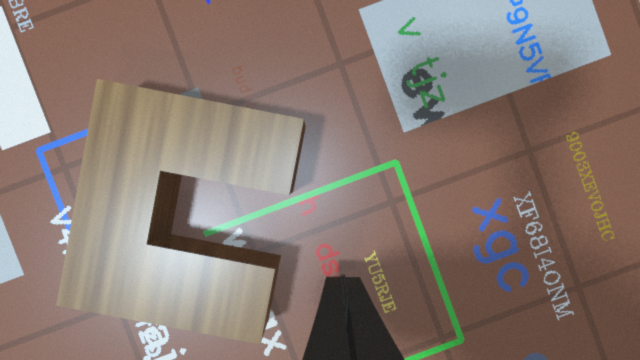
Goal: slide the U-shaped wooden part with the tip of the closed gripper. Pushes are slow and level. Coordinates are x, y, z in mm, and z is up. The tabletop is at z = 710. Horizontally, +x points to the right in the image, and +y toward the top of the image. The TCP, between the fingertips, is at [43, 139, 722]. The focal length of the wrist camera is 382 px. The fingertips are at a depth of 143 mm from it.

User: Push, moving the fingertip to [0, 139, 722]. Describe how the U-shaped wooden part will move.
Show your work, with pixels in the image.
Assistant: The push goes from [342, 288] to [227, 287].
In the image, it goes mostly left.
The center of mass is at [181, 207].
The push's line passes below the center of mass.
Pushing left, below the center of mass, turns it clockwise.
Answer: It slides, and turns clockwise by about 20° (seen from above).
